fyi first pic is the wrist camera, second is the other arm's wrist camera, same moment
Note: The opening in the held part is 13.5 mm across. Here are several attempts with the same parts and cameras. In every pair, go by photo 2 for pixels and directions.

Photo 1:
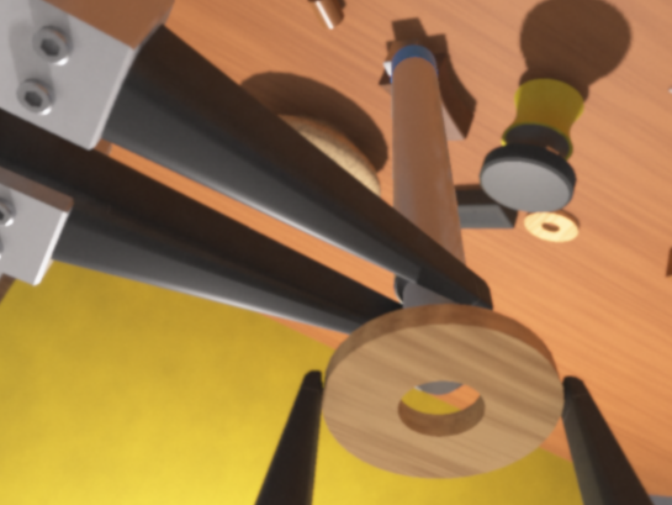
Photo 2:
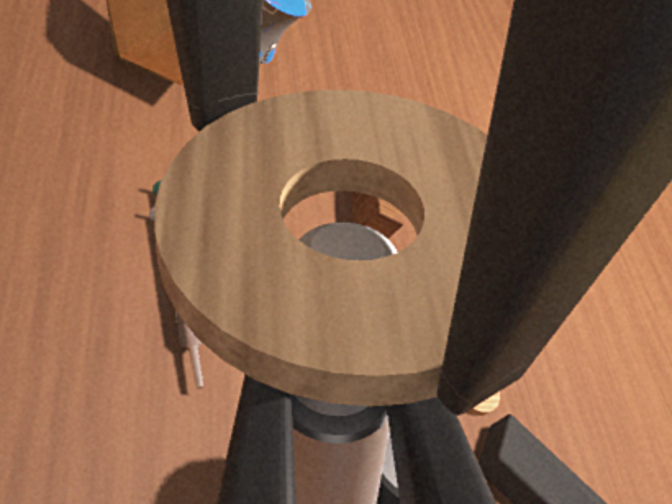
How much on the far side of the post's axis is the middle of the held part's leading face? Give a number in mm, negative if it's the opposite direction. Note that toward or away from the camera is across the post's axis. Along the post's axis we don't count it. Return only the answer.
0.0

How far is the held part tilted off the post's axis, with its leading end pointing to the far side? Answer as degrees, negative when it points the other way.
0

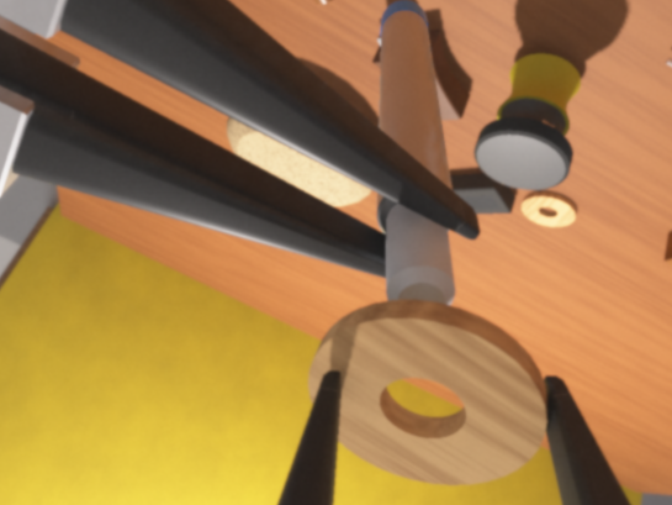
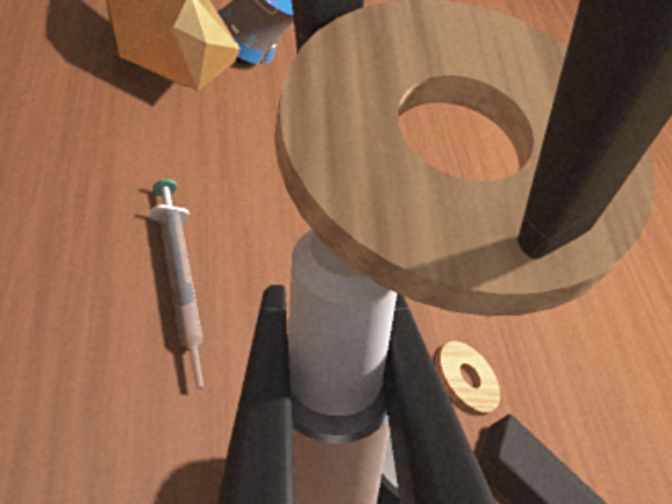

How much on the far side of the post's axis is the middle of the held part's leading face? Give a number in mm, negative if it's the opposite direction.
11.1

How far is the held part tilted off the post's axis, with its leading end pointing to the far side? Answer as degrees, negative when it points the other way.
10

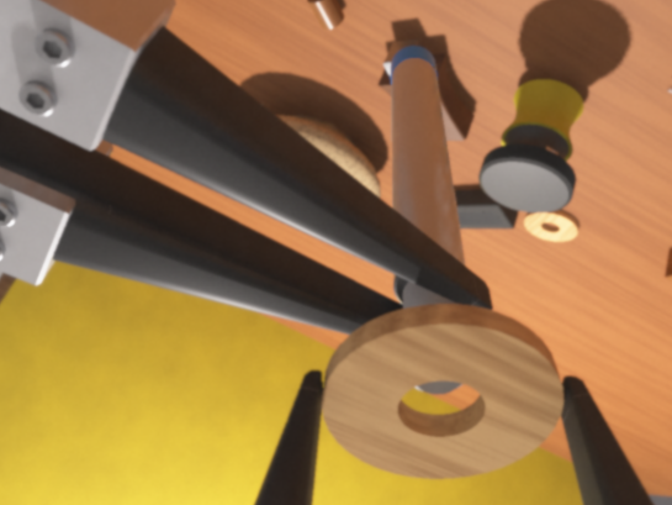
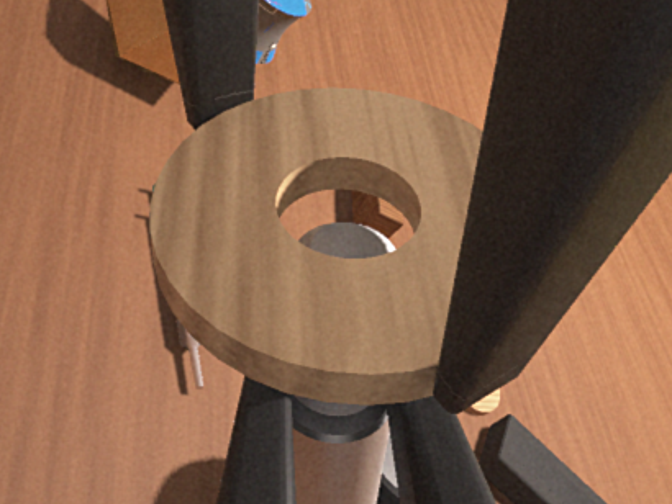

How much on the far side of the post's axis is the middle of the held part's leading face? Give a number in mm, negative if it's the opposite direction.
-0.2

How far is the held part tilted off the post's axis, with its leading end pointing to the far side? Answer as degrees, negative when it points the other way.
0

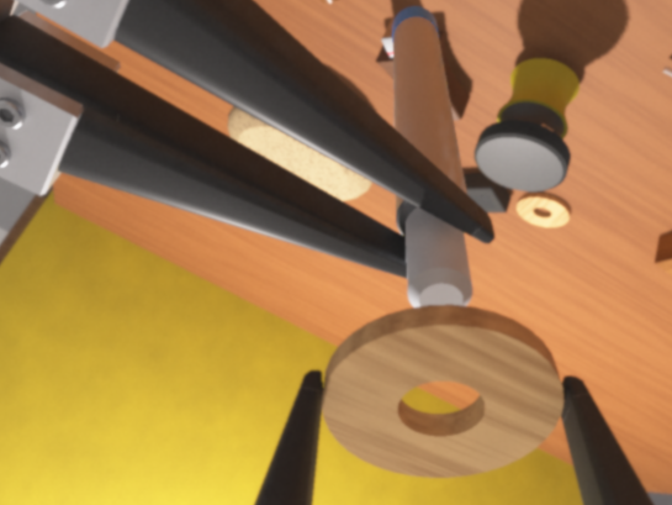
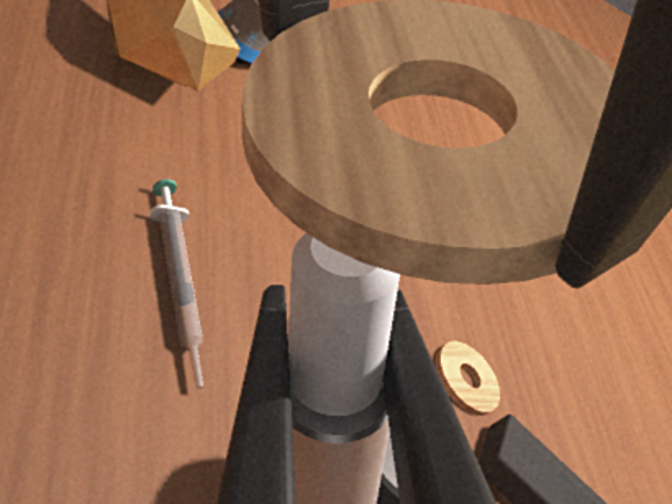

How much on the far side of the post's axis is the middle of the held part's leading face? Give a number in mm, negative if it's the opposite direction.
6.7

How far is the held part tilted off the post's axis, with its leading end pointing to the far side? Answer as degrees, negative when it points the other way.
0

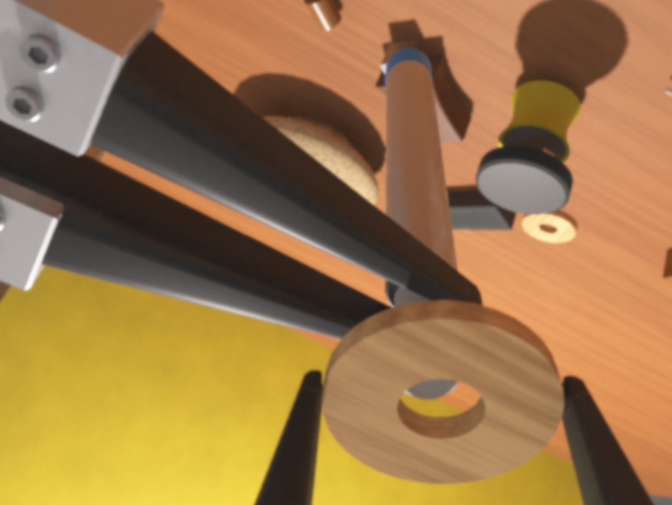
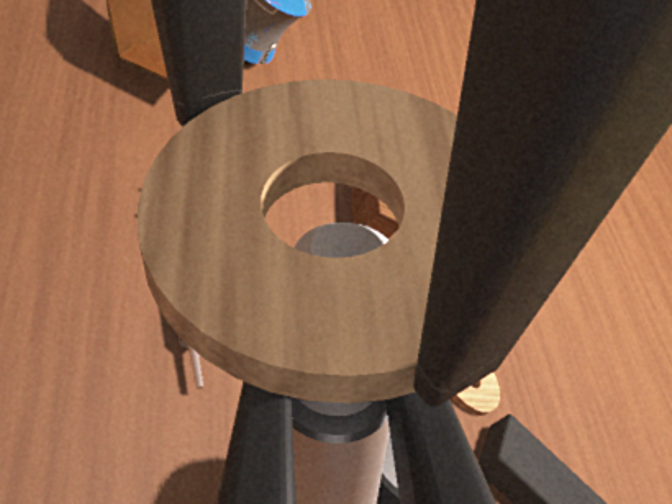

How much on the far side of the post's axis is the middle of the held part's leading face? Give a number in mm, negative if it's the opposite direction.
0.7

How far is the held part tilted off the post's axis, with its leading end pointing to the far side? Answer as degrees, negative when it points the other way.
3

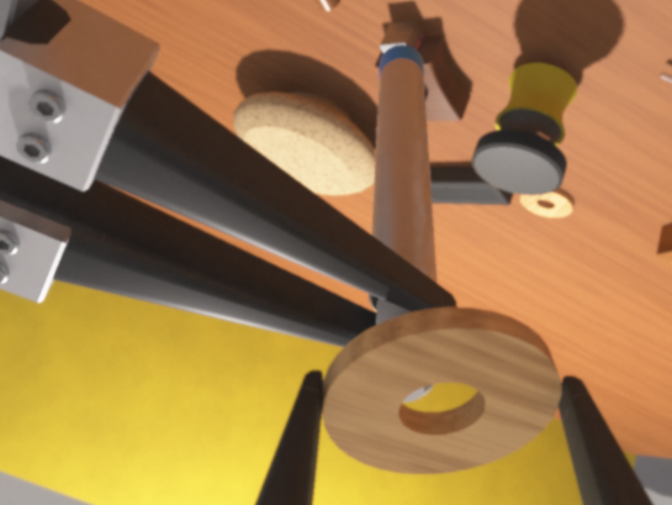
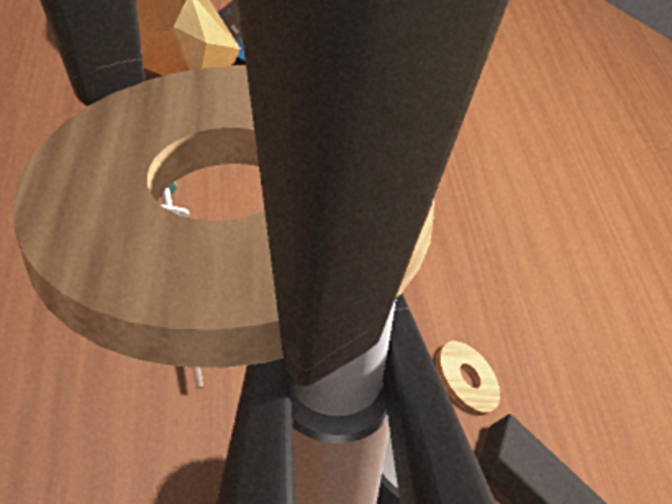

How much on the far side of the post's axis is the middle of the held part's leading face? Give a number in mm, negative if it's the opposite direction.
-2.2

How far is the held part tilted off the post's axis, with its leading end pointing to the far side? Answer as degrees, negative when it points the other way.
-4
